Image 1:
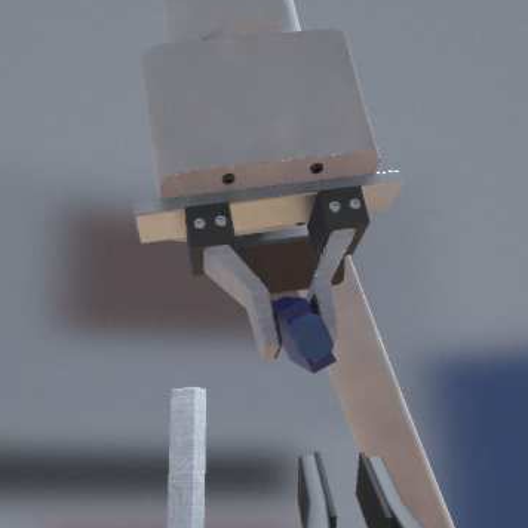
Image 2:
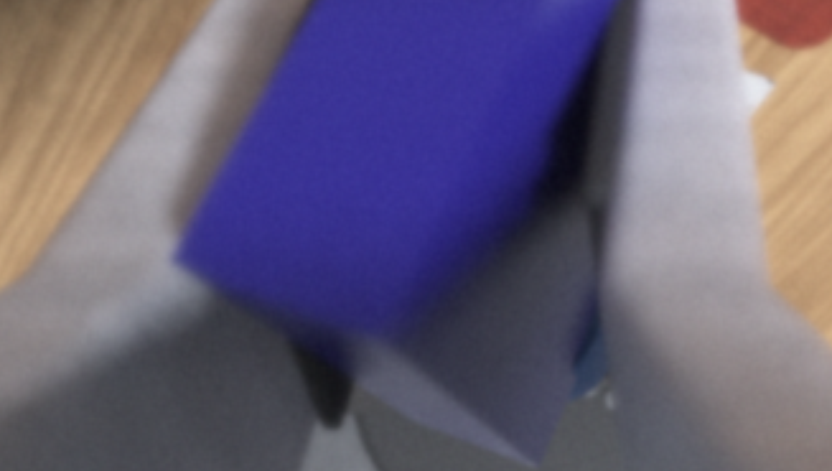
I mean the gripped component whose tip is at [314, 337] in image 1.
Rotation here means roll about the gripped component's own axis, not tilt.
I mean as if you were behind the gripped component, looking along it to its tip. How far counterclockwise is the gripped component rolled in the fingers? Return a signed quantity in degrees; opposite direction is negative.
-20
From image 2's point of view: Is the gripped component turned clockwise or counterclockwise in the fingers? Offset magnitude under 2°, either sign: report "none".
clockwise
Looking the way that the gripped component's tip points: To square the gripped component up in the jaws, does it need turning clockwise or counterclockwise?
counterclockwise
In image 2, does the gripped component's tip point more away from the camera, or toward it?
away
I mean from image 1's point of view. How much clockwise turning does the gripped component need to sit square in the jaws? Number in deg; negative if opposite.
20
